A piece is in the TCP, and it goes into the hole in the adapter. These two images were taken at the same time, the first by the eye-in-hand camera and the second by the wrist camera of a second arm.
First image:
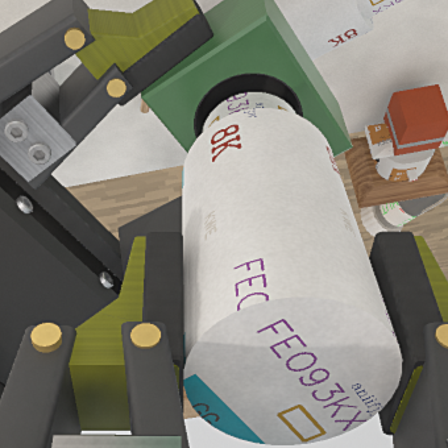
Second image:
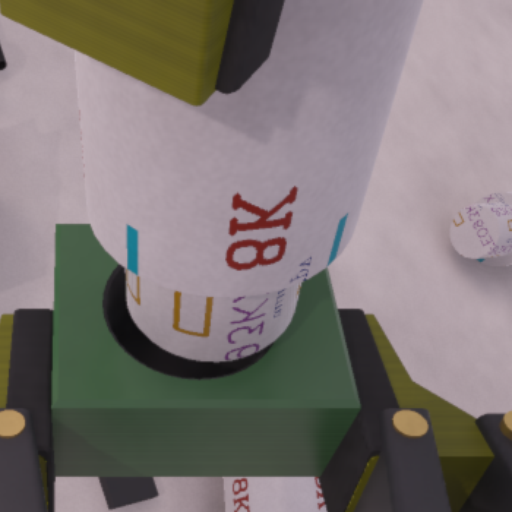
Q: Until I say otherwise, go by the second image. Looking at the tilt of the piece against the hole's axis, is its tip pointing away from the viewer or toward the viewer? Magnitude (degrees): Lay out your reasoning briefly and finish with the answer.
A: Tip at (209, 298)
30 mm back along its center line: (226, 126)
If it were straight, that would be at (247, 133)
The difference has a component of 4.7 px away from the viewer
At about 5.74 px/mm, that's 4.7 / 5.74 = 0.8 mm
Its back end leans asin(0.8 / 30) = 2° that way, so its tip points toward the viewer
=> toward, 2 degrees
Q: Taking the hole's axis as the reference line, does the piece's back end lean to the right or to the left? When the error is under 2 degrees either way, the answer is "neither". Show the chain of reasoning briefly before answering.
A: Tip at (209, 298)
30 mm back along its center line: (226, 126)
If it were straight, that would be at (247, 133)
The difference has a component of 21.2 px to the left
At about 8.84 px/mm, that's 21.2 / 8.84 = 2.4 mm
Its back end leans asin(2.4 / 30) = 5° that way, so its tip points to the right
=> left
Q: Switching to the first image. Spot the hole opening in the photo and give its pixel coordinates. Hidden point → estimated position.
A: (247, 122)
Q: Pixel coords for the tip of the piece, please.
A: (250, 136)
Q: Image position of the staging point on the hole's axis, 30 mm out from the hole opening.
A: (258, 197)
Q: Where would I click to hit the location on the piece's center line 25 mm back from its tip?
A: (259, 191)
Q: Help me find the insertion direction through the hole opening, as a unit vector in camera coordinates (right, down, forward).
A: [0.03, -0.69, 0.72]
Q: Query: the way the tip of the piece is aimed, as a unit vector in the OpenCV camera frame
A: [0.03, -0.63, 0.78]
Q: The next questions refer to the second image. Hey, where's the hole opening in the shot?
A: (191, 304)
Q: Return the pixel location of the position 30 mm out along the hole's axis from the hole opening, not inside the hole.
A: (223, 146)
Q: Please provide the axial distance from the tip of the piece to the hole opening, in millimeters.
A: 2.5 mm
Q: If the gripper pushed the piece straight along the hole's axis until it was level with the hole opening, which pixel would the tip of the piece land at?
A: (207, 309)
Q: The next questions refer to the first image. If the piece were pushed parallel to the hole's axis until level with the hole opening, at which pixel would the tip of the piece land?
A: (249, 130)
